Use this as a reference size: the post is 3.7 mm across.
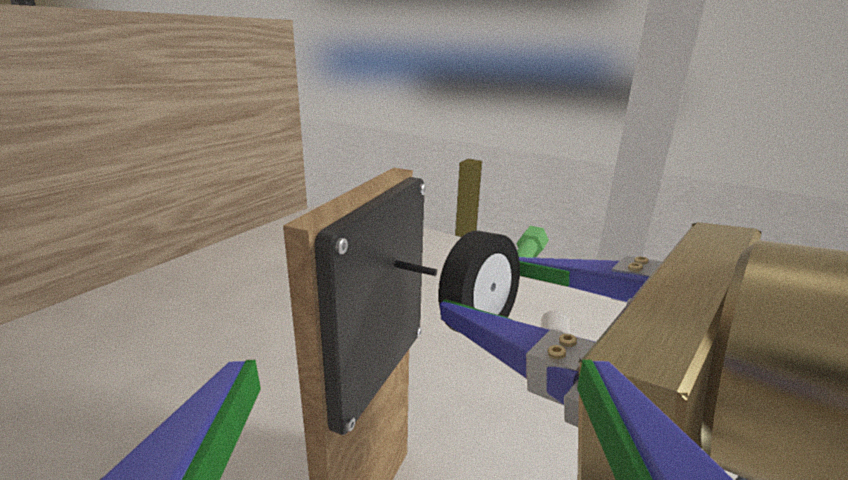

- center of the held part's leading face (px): (469, 281)
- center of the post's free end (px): (436, 272)
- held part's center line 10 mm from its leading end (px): (487, 285)
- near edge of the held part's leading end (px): (439, 274)
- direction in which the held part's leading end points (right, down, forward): [-0.76, -0.15, 0.64]
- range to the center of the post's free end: 21.8 cm
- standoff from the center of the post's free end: 15.5 mm
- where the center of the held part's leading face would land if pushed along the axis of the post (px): (438, 274)
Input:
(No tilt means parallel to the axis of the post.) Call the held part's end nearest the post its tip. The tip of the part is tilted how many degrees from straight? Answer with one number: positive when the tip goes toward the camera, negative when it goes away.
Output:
-19°
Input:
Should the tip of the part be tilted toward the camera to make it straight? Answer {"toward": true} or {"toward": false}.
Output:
{"toward": true}
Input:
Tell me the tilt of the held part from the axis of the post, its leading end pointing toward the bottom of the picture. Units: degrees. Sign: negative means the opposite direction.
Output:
-1
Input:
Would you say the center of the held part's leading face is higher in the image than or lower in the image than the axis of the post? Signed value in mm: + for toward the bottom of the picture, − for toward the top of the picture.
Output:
0.5
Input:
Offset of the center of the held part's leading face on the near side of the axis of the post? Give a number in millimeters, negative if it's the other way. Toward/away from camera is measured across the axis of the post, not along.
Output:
-3.6
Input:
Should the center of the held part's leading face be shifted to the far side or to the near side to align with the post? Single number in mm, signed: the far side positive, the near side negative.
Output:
-3.6
